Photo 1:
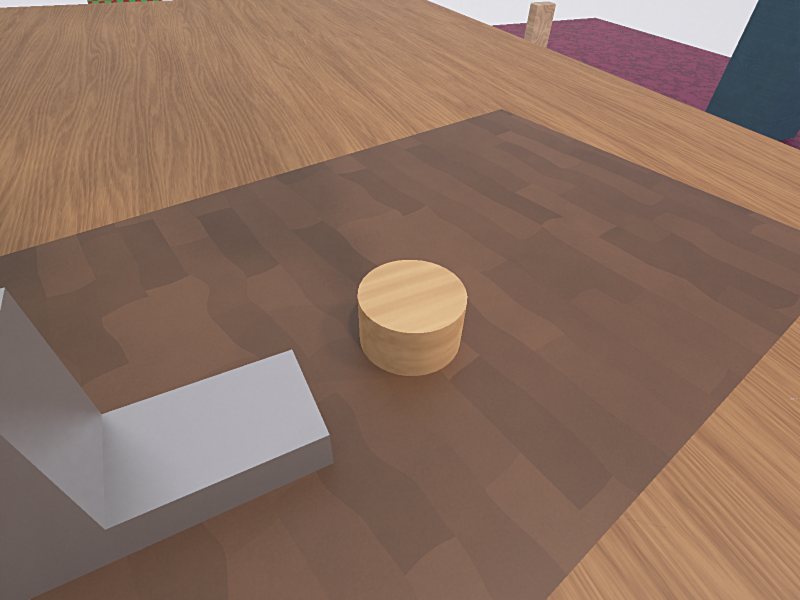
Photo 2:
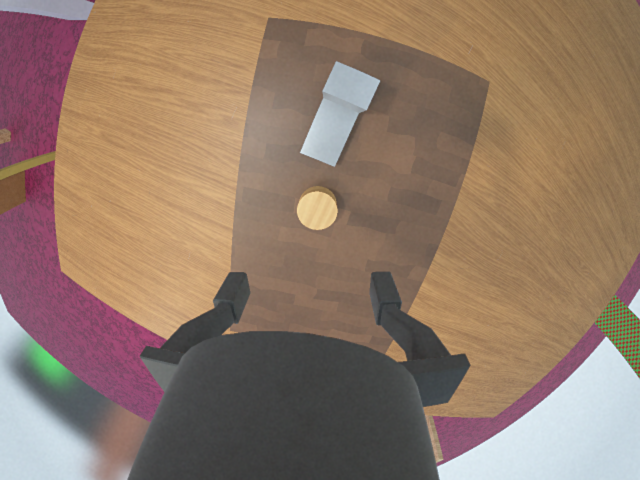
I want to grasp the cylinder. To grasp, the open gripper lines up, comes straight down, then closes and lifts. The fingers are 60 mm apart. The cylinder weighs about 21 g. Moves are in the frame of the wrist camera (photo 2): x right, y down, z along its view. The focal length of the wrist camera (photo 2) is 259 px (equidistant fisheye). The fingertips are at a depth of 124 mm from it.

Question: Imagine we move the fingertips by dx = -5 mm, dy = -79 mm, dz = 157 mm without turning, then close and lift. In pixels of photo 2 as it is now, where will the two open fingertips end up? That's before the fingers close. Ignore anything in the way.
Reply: (283, 188) and (337, 187)

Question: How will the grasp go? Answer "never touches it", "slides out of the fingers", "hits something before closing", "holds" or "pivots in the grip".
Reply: slides out of the fingers
